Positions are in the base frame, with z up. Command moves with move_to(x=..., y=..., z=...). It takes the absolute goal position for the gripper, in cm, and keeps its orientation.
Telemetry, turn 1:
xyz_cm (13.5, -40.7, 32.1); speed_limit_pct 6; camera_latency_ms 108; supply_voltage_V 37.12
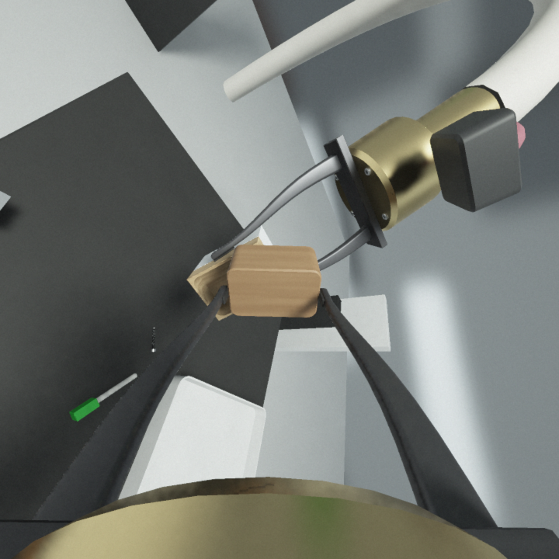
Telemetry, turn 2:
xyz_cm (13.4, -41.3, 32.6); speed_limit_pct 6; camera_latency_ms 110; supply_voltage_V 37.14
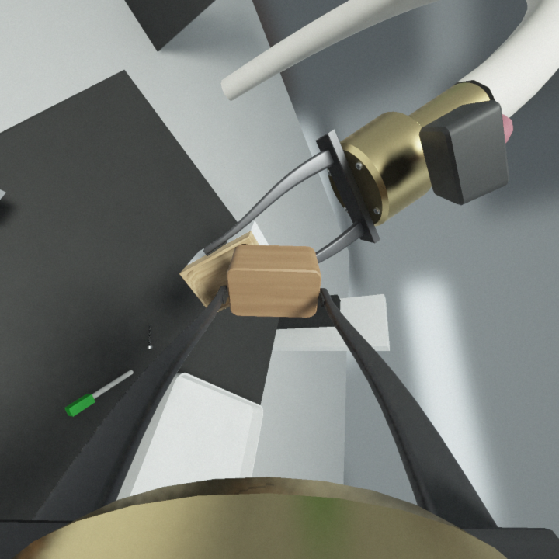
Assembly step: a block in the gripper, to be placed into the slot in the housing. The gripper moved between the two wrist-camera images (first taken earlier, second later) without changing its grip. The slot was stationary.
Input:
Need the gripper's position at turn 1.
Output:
(13.5, -40.7, 32.1)
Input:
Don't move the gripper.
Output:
move_to(x=13.4, y=-41.3, z=32.6)
